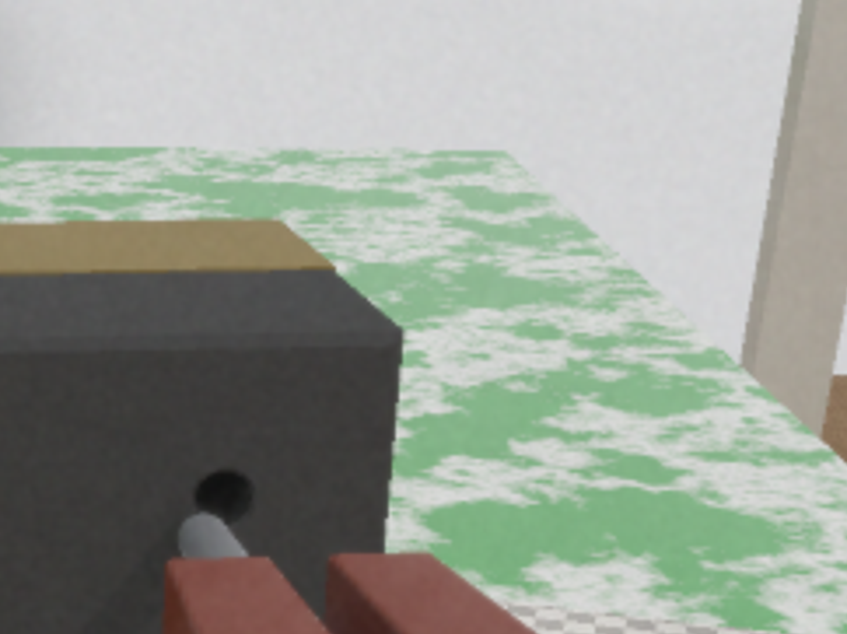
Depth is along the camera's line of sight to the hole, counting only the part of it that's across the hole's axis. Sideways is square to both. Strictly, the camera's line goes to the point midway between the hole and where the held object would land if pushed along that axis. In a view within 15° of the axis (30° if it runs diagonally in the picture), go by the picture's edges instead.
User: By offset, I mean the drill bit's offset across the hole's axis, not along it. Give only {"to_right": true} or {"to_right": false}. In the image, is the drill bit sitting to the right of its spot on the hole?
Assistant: {"to_right": false}
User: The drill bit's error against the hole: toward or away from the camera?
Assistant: Away
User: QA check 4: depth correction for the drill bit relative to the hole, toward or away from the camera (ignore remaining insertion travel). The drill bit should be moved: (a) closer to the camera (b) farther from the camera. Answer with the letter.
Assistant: a
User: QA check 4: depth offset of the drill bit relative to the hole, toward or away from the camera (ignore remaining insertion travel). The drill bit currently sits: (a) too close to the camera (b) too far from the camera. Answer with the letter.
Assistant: b
